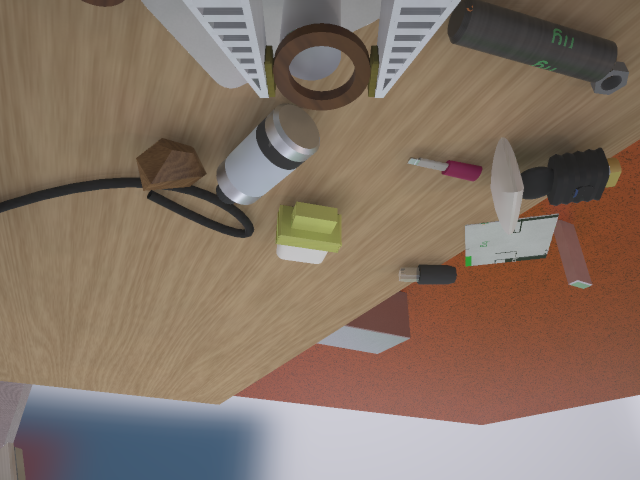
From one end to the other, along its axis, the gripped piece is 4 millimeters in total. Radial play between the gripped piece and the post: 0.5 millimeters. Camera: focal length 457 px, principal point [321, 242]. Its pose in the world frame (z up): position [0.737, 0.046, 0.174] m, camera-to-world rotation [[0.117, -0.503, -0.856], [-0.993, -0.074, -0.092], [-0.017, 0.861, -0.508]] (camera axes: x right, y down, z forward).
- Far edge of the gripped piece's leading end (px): [319, 101]

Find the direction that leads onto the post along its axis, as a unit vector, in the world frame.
[0.00, 0.00, -1.00]

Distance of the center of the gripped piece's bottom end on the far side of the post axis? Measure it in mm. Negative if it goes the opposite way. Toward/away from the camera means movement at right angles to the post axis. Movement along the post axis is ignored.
+0.6

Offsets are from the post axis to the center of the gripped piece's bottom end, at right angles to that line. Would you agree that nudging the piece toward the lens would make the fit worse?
No
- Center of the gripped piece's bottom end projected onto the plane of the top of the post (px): [321, 57]

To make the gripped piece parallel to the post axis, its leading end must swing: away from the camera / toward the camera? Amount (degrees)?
Away, 2 degrees

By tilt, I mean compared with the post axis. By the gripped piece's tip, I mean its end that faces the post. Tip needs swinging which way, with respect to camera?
Away from the camera.
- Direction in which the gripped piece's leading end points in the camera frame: [0.00, -0.88, 0.48]
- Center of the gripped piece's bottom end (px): [321, 65]
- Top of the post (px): [309, 54]

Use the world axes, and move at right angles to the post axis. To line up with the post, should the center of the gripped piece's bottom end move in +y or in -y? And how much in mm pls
+y, 4.0 mm

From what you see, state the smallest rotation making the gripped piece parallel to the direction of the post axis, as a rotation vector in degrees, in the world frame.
[-1, 2, 0]

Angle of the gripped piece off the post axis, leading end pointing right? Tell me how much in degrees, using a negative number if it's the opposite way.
-1
